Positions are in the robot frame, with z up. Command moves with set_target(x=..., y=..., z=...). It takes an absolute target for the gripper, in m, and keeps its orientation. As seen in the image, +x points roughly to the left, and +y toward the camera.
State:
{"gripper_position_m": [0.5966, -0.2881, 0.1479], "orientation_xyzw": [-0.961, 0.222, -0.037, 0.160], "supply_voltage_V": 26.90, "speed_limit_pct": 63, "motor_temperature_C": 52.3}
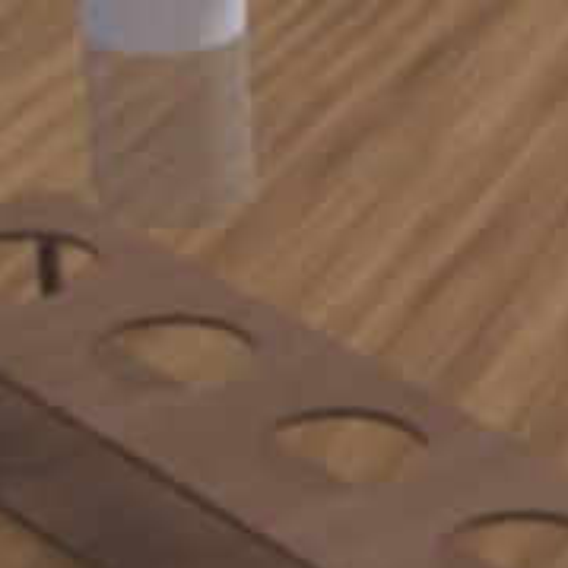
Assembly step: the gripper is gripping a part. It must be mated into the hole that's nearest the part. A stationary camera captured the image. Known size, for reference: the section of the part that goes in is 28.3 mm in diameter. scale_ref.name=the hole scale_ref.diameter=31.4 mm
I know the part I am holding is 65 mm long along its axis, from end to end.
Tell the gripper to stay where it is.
set_target(x=0.5966, y=-0.2881, z=0.1479)
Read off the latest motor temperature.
52.3 C
